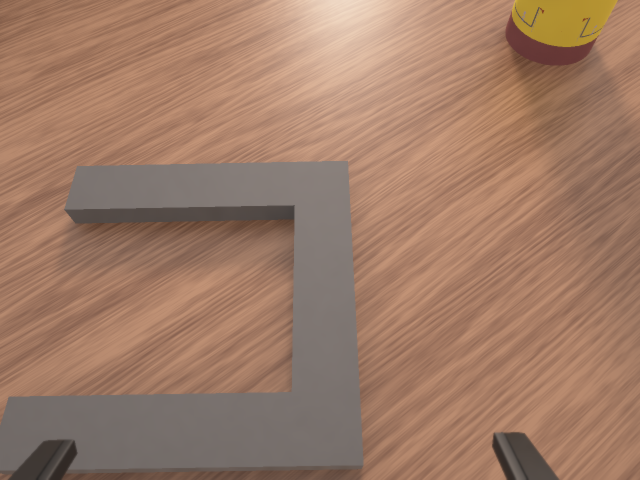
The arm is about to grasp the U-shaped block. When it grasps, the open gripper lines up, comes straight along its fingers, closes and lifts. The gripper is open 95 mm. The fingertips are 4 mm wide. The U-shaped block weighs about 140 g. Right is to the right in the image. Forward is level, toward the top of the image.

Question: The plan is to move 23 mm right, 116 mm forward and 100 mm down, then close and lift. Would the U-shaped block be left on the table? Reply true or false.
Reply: false
